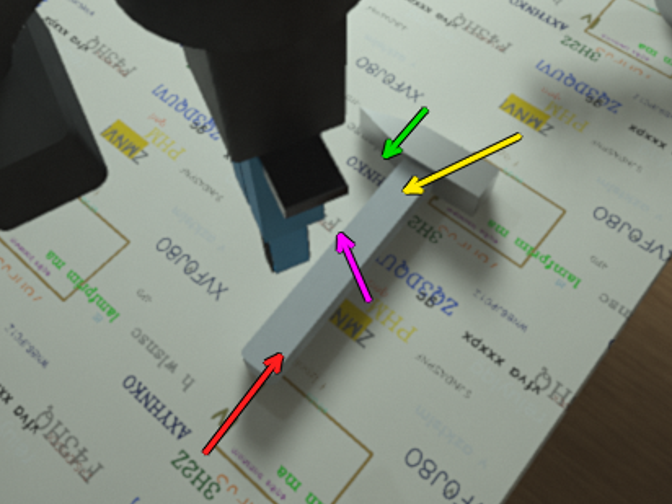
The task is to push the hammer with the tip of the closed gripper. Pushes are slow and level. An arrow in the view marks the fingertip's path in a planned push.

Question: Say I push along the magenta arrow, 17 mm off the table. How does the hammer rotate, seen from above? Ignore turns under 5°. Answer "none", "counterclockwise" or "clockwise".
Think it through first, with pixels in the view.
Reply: The push goes from (368, 299) to (340, 235).
In the view, it goes mostly up.
The center of mass is at (424, 171).
The push's line passes left of the center of mass.
Pushing up, left of the center of mass, turns it clockwise.
Answer: clockwise
